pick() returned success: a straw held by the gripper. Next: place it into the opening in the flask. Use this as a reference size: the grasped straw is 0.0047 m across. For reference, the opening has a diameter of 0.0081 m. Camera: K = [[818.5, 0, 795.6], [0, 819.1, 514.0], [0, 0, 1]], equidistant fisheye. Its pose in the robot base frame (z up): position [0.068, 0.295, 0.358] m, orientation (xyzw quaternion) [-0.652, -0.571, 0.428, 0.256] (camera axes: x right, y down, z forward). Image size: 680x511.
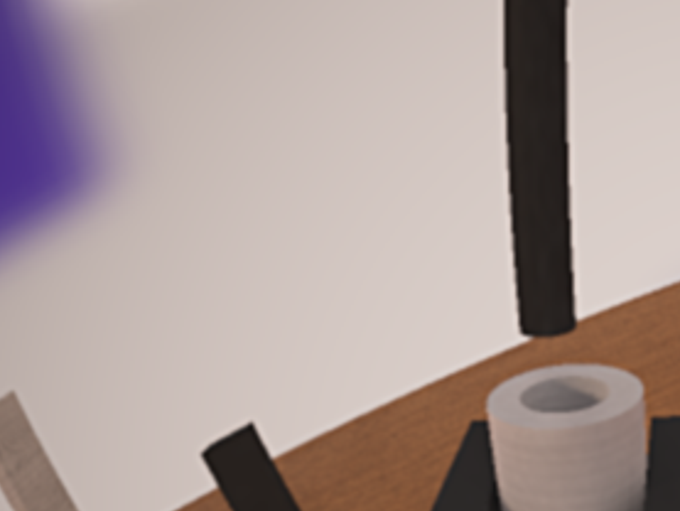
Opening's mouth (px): (564, 393)
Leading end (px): (547, 328)
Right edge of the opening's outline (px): (610, 389)
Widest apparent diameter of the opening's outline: 91 px
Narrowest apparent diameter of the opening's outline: 36 px
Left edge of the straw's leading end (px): (519, 331)
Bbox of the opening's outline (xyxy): [519, 376, 610, 413]
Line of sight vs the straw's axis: 72 deg
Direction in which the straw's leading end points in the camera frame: [-0.05, 0.85, 0.53]
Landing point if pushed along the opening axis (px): (554, 408)
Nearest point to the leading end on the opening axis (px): (558, 316)

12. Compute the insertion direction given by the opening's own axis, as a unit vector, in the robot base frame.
[0.00, -0.31, -0.95]

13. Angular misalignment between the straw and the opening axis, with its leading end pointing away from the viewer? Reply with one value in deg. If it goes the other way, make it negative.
0

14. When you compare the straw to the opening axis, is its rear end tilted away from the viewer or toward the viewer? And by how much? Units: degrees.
0 deg

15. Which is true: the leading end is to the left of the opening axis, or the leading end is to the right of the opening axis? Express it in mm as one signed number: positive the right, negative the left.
-1

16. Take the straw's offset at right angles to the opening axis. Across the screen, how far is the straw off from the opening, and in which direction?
1 mm to the left

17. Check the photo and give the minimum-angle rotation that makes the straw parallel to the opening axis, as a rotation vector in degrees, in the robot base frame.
[0, 0, 0]

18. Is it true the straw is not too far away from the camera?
Yes

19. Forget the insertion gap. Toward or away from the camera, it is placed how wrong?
Too much toward the camera
